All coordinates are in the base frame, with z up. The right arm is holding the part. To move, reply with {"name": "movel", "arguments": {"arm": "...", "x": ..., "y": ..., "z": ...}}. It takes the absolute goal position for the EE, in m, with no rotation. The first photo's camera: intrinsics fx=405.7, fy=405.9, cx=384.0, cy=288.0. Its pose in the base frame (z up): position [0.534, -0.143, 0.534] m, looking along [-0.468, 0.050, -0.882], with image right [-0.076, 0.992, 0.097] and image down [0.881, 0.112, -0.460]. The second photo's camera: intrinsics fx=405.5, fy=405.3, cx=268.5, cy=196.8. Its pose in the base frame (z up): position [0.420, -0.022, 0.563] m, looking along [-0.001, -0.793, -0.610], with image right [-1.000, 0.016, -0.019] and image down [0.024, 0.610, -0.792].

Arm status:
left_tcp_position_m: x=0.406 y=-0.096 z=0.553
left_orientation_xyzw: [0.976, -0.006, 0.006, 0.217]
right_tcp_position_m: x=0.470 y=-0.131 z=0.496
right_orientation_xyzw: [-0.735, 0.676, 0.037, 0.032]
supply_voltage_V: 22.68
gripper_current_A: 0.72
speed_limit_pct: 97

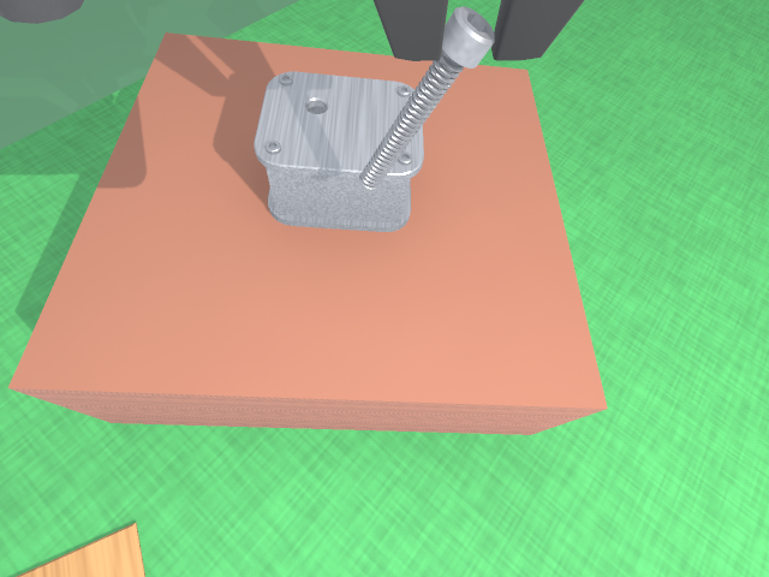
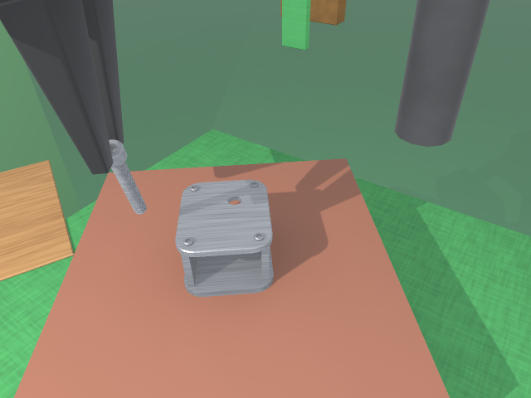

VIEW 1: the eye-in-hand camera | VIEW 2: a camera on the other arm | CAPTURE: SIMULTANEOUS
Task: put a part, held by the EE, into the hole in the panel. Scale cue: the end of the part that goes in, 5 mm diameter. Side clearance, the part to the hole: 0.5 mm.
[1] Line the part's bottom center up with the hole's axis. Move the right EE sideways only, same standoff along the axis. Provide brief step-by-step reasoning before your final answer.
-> Now at x=0.470 y=-0.131 z=0.496
Move by x=-0.035 y=-0.018 z=0.000
x: 0.470 - 0.035 = 0.435
y: -0.131 - 0.018 = -0.149
z: 0.496 + 0.000 = 0.496
=> {"name": "movel", "arguments": {"arm": "right", "x": 0.435, "y": -0.149, "z": 0.496}}
